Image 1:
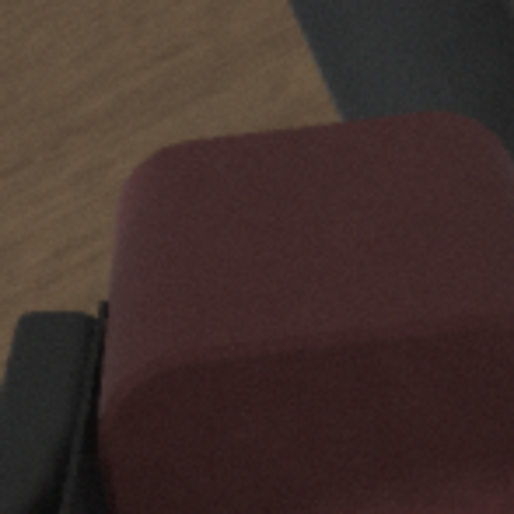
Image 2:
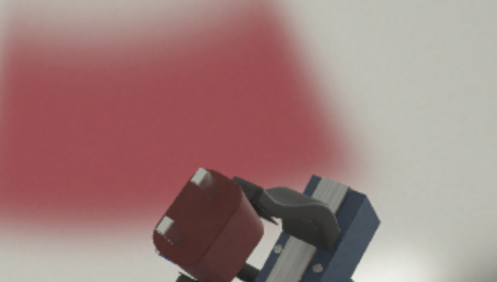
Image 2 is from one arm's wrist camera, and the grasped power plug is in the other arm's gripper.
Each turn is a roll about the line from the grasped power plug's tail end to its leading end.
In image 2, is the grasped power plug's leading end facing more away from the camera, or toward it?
Toward

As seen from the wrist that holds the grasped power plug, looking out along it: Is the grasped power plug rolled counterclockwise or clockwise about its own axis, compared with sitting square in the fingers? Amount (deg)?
5° counterclockwise

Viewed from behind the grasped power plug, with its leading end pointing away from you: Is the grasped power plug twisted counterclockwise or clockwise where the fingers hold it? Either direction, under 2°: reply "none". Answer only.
Counterclockwise
